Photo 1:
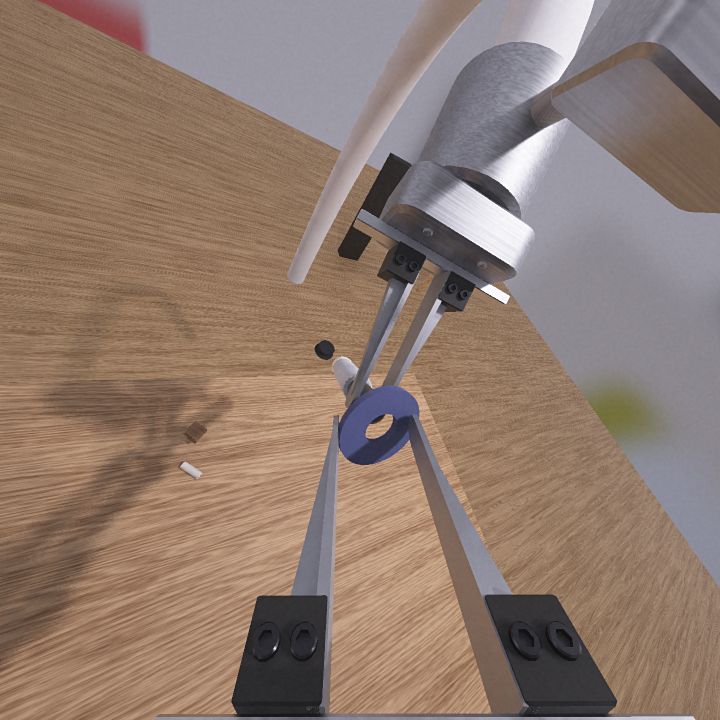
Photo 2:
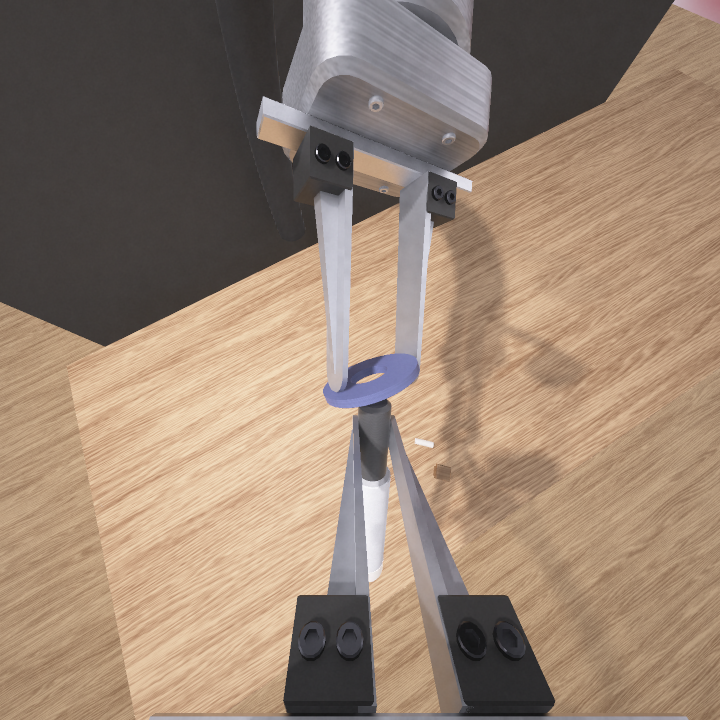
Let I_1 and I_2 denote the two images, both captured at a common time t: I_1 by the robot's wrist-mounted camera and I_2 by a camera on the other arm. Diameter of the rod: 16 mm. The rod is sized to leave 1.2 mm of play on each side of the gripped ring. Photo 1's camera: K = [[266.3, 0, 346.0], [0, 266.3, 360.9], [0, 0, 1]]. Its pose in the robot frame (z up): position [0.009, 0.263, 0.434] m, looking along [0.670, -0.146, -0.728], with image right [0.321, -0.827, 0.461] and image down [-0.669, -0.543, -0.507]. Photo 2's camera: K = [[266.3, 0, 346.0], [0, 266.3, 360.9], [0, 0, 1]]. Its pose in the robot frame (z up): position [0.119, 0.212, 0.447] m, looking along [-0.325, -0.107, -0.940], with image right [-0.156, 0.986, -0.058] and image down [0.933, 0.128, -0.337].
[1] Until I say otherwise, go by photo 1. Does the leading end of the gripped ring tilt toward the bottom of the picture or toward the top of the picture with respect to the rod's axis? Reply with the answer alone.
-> up
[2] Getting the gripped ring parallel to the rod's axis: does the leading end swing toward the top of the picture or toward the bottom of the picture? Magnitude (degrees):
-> down, 15°
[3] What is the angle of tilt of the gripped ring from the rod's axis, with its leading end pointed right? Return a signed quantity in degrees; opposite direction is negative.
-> -15
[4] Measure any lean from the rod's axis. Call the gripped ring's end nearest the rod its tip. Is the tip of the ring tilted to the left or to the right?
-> The tip is tilted to the left.
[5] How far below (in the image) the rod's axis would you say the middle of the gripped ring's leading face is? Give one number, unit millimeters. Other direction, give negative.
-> 3.7
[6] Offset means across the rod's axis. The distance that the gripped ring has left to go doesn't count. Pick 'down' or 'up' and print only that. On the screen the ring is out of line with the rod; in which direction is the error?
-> down
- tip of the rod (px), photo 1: (373, 411)
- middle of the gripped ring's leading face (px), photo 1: (377, 424)
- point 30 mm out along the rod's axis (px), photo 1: (390, 435)
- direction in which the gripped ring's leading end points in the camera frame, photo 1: [-0.40, -0.41, 0.82]
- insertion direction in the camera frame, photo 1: [-0.15, -0.17, 0.97]
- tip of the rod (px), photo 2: (375, 401)
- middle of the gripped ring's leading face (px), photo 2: (371, 381)
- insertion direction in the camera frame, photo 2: [0.00, 0.91, 0.41]
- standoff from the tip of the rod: 8.6 mm
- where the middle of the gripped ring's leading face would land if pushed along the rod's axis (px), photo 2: (370, 397)
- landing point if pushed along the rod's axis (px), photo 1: (373, 418)
